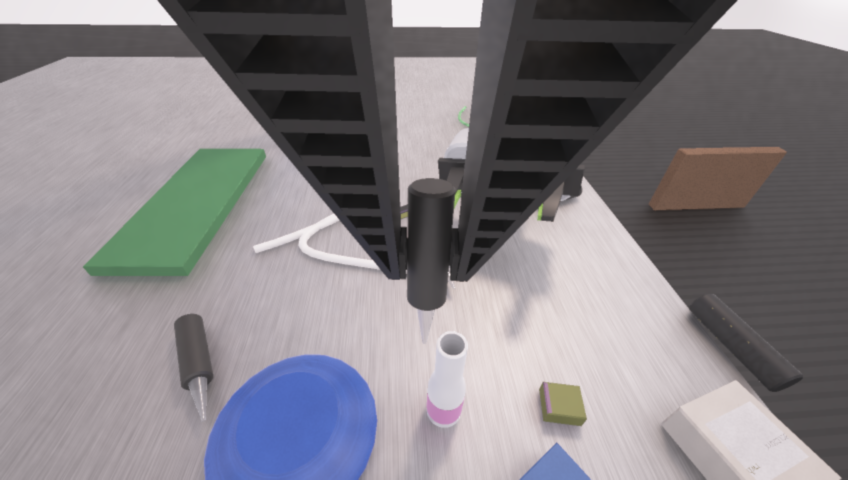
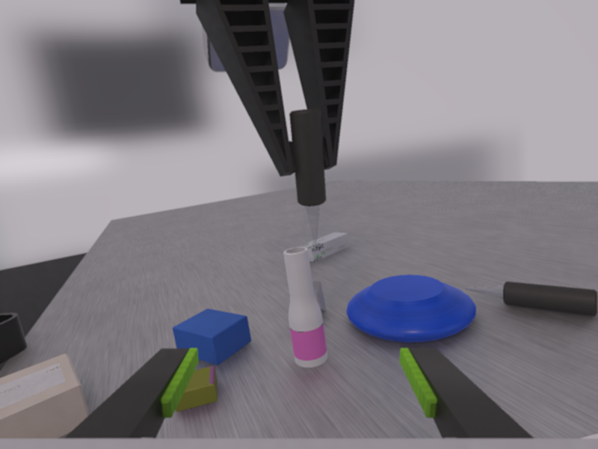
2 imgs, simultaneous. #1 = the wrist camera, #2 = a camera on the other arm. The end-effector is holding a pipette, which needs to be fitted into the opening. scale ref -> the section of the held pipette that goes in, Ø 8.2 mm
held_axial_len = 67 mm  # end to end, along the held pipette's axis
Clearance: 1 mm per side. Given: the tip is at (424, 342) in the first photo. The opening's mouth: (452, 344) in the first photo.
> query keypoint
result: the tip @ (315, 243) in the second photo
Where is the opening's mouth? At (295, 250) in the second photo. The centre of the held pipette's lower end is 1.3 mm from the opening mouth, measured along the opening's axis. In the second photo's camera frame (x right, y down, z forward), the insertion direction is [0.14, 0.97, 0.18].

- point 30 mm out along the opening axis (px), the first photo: (458, 295)
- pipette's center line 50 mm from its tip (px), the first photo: (429, 233)
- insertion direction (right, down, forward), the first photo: [-0.02, 0.75, 0.66]
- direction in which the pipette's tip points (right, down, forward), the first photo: [-0.03, 0.86, 0.51]
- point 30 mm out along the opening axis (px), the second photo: (287, 192)
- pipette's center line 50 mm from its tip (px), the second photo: (307, 146)
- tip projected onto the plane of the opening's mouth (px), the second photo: (315, 245)
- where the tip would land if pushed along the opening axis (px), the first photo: (424, 344)
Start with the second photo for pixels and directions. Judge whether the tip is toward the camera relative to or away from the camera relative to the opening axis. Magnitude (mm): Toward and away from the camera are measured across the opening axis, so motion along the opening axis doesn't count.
away, 3.8 mm
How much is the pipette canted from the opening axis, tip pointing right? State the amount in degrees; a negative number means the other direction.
-3
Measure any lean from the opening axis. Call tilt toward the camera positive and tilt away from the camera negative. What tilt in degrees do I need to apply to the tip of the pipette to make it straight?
+10°
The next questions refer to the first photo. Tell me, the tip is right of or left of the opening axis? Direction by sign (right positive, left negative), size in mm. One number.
-11.2
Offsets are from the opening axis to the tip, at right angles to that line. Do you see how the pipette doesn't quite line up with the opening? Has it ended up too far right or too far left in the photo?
It's ended up too far left.
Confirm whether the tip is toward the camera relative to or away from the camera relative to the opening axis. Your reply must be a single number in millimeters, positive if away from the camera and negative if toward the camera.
-1.5
